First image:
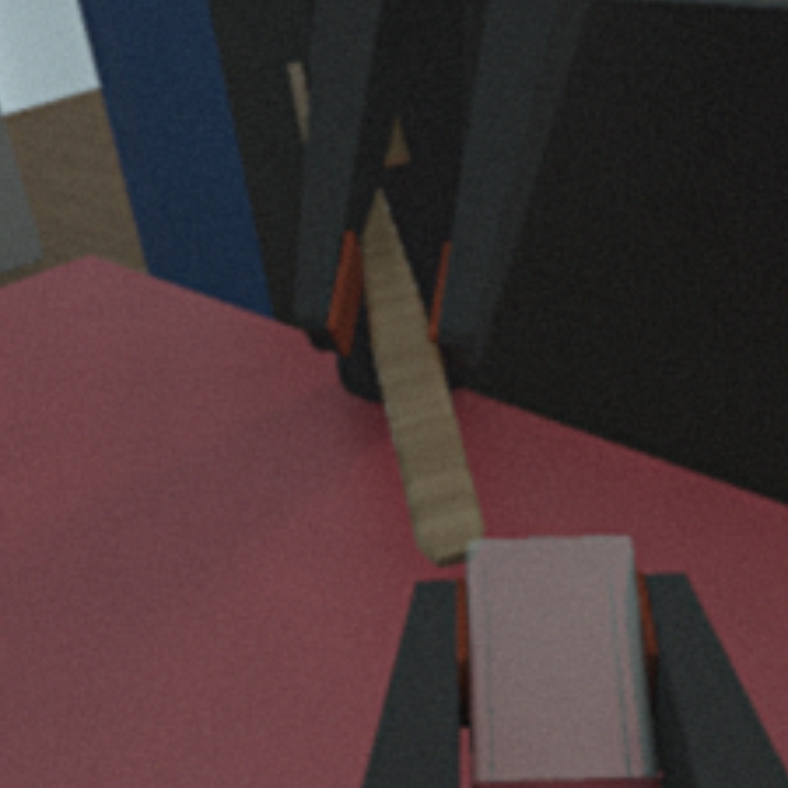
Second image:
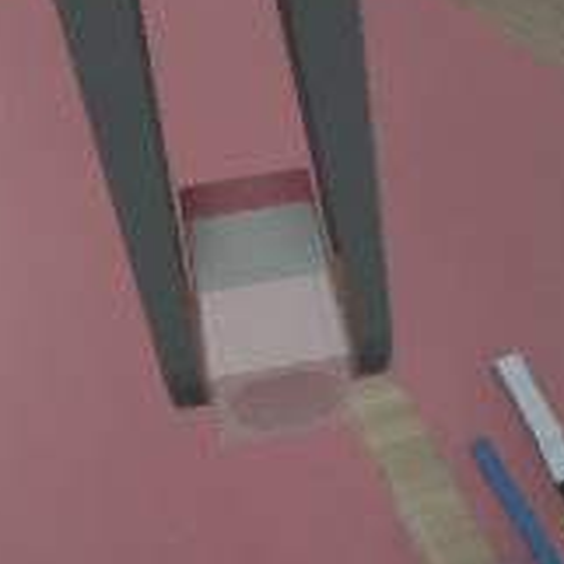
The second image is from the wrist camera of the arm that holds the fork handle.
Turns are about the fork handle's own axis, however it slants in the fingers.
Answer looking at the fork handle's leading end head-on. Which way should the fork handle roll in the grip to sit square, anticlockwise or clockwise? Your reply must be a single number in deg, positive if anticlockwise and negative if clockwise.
-9

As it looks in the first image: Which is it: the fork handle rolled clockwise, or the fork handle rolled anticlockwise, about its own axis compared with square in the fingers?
Anticlockwise

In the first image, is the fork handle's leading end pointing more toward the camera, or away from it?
Toward
